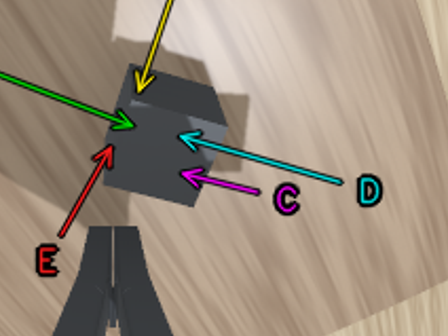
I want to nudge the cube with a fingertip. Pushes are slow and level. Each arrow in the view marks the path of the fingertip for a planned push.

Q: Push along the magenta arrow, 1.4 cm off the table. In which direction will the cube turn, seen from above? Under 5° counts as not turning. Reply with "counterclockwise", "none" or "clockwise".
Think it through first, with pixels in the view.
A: The push goes from (257, 192) to (183, 173).
In the view, it goes mostly left.
The center of mass is at (161, 133). Projected to the push's height, it's at (161, 138).
The push's line passes below the center of mass.
Pushing left, below the center of mass, turns it clockwise.
Answer: clockwise
